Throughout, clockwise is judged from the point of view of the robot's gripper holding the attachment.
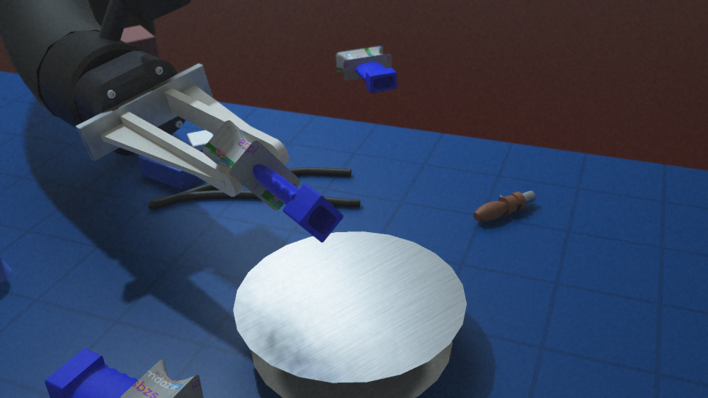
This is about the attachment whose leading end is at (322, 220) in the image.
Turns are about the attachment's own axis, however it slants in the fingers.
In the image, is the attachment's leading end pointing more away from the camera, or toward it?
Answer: Toward
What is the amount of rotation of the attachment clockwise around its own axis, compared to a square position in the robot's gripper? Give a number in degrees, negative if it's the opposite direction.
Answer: 28.2
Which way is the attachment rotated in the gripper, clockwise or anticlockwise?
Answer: Clockwise
